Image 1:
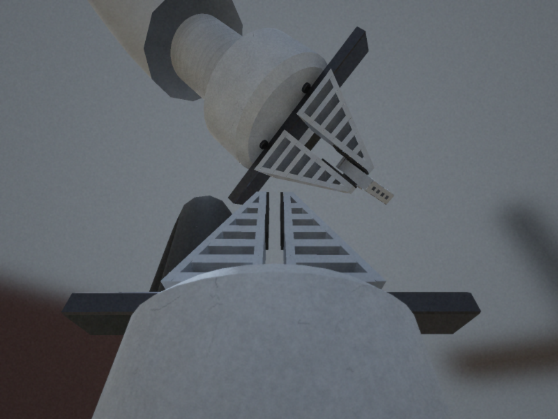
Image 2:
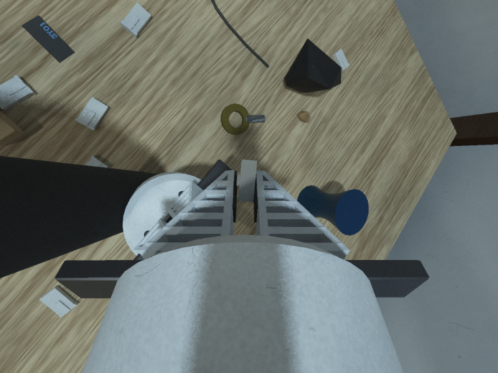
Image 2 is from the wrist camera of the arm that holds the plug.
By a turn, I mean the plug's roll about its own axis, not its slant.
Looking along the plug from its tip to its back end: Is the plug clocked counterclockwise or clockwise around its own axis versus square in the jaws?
counterclockwise
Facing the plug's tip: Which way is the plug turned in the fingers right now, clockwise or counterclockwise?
counterclockwise
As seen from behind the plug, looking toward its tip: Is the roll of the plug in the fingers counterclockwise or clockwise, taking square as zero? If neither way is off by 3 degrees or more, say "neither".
clockwise
